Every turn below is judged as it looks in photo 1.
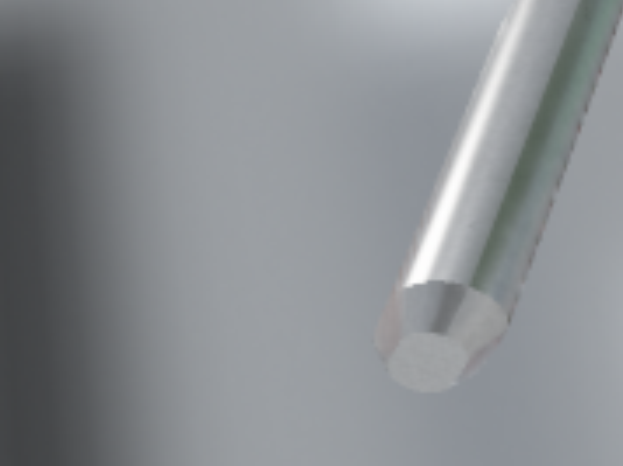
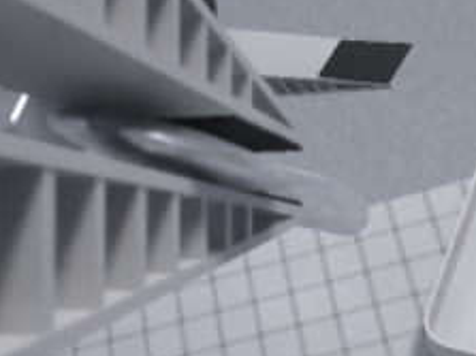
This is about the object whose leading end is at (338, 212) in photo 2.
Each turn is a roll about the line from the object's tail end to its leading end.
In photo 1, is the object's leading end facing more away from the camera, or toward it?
toward

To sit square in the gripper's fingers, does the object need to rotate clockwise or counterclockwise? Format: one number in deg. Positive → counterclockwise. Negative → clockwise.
-15

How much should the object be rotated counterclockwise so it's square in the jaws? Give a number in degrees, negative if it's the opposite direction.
-15
